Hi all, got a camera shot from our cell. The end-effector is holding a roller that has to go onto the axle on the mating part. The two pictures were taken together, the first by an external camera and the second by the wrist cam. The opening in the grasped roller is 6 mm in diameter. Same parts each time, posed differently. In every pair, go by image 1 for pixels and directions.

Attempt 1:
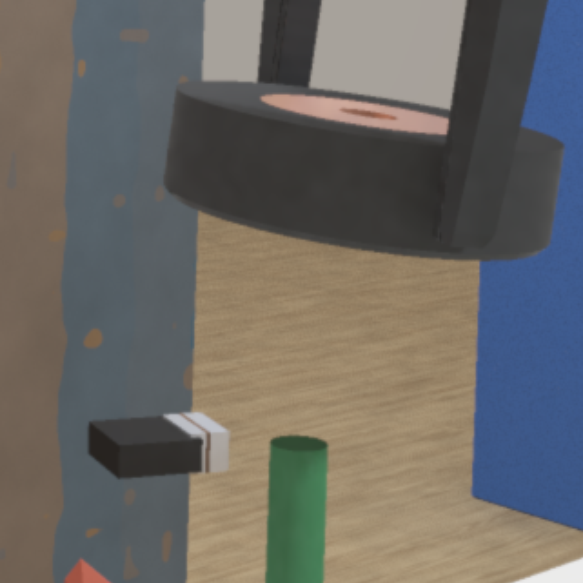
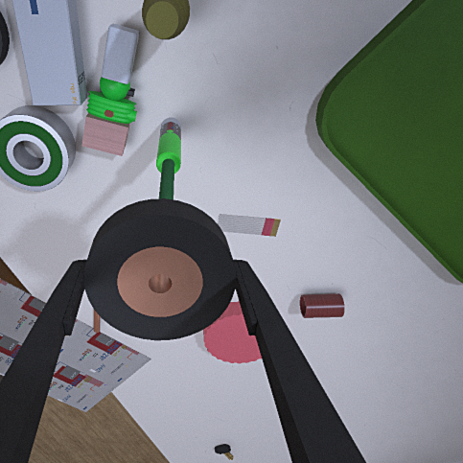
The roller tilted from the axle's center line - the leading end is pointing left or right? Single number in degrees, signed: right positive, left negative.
-6

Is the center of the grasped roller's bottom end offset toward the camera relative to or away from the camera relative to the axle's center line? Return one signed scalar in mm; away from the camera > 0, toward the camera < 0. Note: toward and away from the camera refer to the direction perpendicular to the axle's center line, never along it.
2.5
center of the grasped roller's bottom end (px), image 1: [353, 216]

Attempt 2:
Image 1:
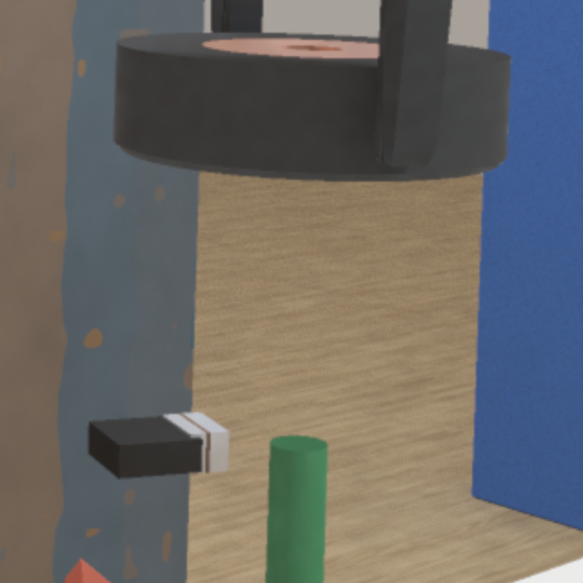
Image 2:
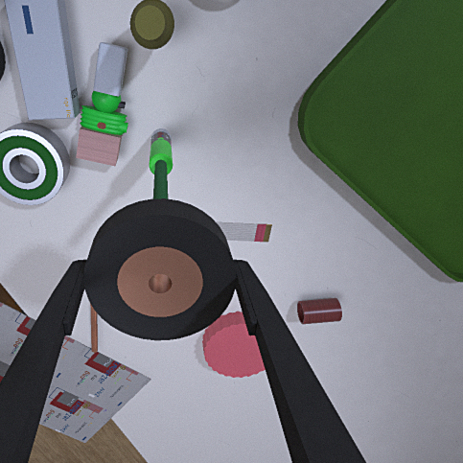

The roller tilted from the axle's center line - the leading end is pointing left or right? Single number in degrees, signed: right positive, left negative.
0

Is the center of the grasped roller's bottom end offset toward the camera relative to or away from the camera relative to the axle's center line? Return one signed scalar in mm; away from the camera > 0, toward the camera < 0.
0.0
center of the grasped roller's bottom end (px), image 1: [308, 153]

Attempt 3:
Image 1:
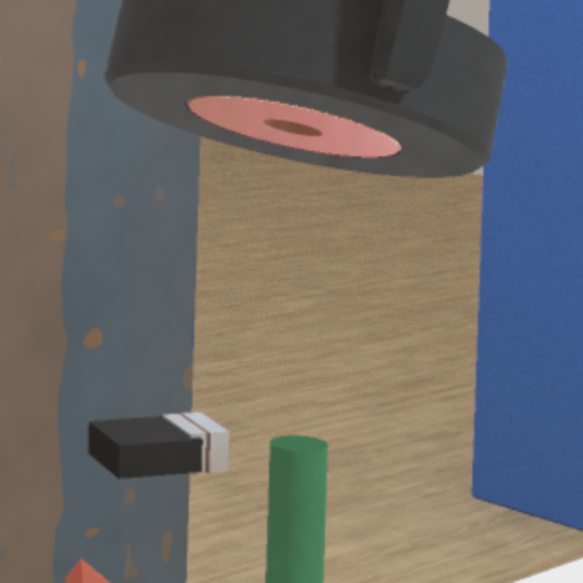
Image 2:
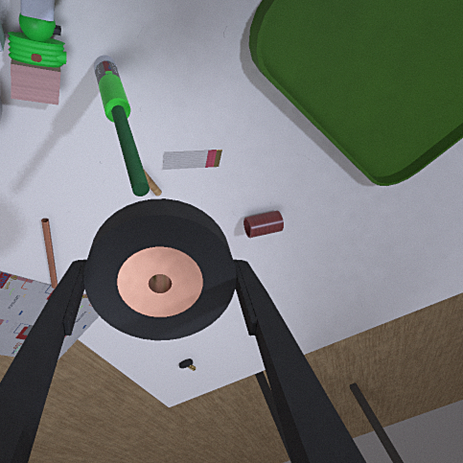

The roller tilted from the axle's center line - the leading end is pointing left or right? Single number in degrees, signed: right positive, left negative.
-10

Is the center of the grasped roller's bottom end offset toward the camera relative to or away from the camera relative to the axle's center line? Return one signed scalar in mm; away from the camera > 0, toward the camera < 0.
-0.4
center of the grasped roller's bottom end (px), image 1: [293, 127]

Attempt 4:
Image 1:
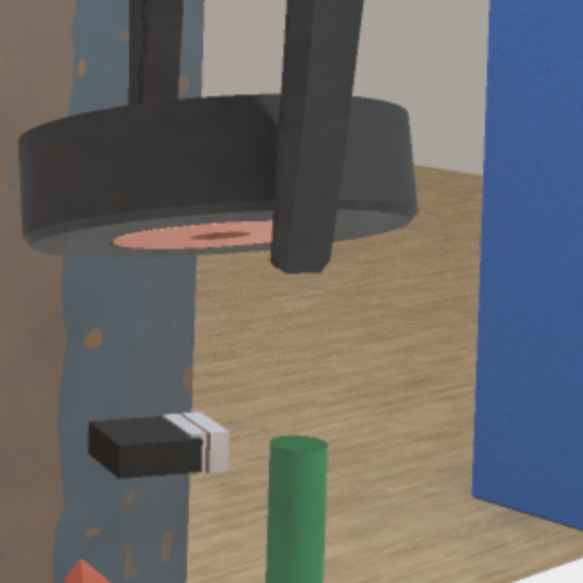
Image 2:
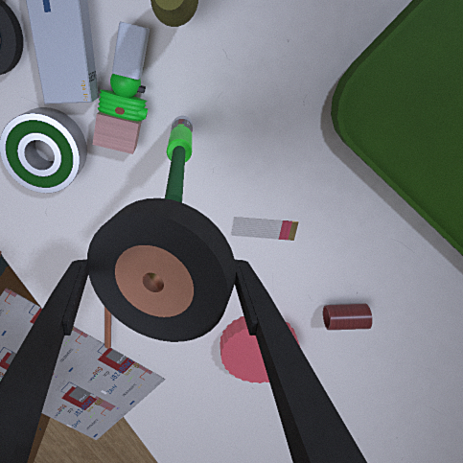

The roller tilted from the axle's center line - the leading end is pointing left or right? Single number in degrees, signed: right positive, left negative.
6

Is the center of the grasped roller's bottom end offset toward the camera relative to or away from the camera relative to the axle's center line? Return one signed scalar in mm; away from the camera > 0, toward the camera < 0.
-2.9
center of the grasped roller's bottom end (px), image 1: [220, 235]

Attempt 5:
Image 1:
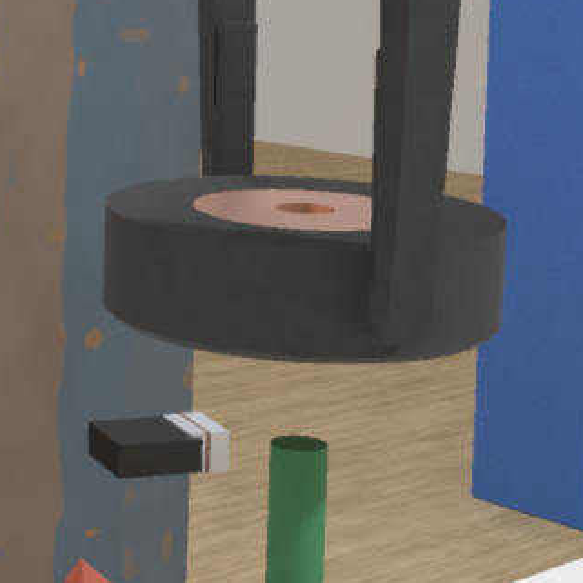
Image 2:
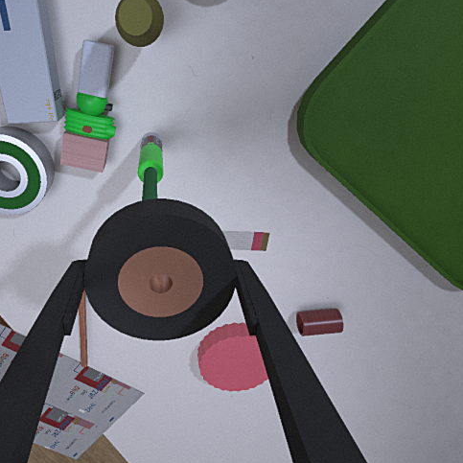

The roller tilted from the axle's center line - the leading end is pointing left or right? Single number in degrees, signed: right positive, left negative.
-1

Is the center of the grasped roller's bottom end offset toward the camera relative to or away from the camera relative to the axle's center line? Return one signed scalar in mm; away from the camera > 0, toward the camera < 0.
-3.6
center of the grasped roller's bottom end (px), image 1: [299, 314]

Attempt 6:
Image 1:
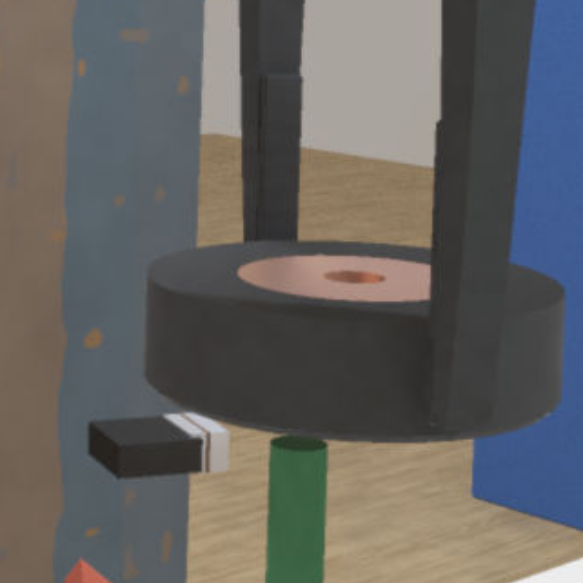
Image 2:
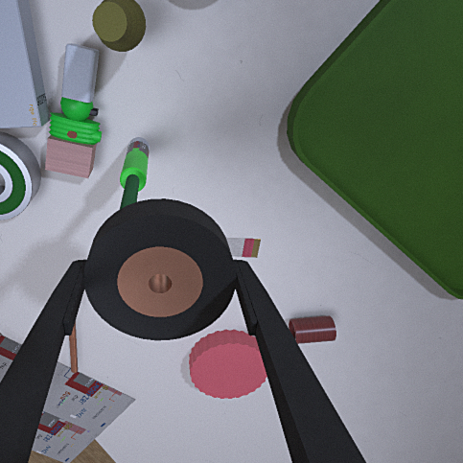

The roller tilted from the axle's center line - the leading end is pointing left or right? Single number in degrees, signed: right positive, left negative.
0

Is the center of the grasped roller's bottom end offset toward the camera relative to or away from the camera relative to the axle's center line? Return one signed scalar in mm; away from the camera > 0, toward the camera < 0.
-10.8
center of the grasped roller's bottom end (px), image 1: [350, 387]
